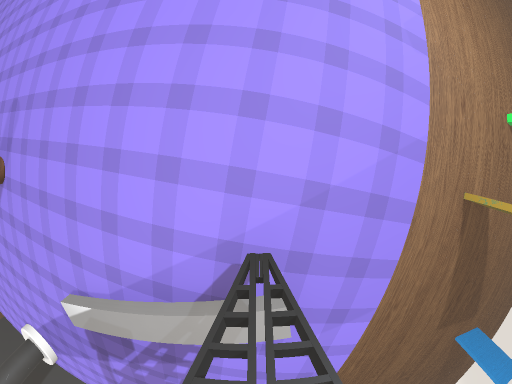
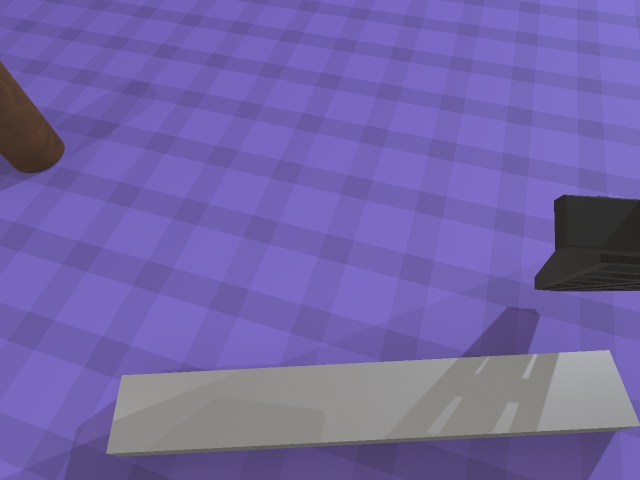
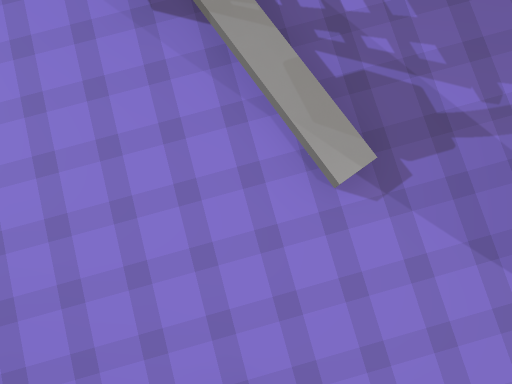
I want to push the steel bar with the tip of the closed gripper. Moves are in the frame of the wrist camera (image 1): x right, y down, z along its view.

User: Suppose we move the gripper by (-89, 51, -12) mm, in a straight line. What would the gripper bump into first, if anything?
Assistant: Nothing

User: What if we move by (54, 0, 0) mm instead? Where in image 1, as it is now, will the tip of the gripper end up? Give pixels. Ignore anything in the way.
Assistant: (344, 253)

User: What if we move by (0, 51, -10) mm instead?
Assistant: (258, 334)

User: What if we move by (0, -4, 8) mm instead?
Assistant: (258, 247)

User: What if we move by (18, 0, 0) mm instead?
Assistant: (288, 256)
